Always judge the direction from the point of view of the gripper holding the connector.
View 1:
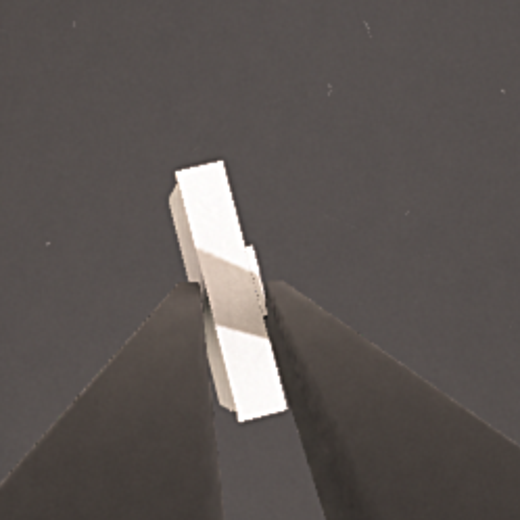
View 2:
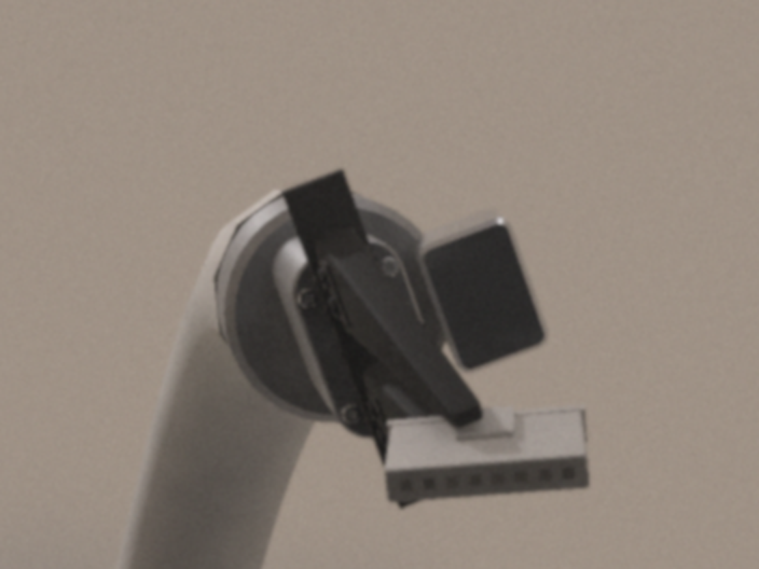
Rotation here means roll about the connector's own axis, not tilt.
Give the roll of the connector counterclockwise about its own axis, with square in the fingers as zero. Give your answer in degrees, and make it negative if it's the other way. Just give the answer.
+13
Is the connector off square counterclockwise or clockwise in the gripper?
counterclockwise
